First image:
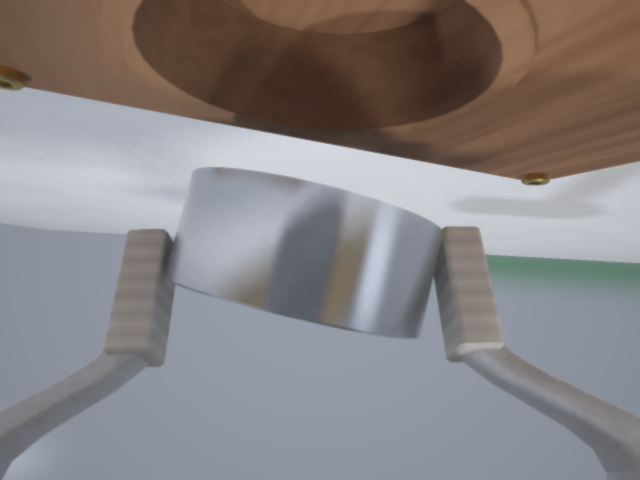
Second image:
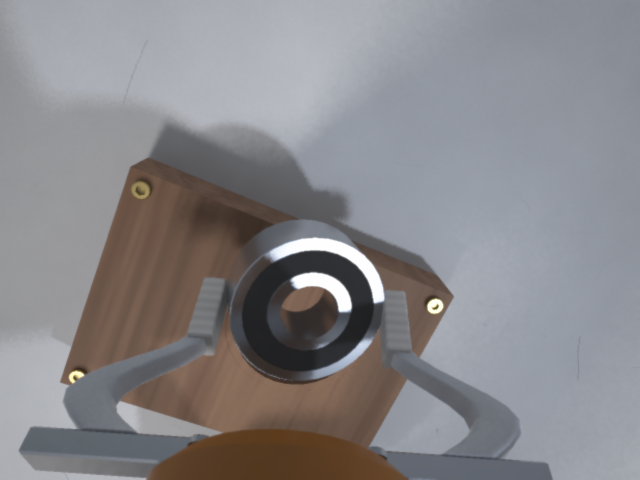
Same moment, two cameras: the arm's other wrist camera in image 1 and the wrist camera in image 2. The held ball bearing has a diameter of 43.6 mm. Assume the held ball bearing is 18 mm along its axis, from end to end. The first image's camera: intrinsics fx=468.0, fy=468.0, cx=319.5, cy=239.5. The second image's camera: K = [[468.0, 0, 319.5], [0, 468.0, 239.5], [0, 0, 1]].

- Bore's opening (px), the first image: (317,73)
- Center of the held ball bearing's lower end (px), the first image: (317,207)
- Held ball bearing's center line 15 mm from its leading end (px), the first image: (296,291)
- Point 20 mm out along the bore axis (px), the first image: (305,227)
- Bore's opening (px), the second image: (298,330)
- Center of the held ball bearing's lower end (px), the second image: (298,287)
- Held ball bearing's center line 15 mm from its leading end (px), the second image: (308,308)
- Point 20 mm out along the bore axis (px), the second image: (299,362)
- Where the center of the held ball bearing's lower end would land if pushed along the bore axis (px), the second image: (297,270)
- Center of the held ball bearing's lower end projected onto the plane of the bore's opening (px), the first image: (323,130)
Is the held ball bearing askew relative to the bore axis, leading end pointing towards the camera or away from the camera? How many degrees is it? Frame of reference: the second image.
Towards, 1 deg
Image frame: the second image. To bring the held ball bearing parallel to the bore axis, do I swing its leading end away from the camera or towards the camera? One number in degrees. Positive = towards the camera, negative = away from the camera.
-1
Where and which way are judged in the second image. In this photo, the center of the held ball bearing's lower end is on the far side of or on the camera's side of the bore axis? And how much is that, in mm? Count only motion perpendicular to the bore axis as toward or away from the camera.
Camera's side, 22.8 mm
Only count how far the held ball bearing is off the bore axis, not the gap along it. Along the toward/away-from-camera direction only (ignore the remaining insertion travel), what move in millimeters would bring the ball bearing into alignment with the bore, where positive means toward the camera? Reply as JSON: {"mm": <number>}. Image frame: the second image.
{"mm": -22.8}
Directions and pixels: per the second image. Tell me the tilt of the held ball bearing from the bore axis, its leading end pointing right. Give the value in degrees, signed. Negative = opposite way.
-9
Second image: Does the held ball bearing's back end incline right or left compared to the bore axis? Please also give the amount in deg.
Right, 9 deg
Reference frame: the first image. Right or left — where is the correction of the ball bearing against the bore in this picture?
Left
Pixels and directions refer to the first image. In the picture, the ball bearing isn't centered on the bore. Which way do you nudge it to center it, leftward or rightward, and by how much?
Leftward, 1.5 mm
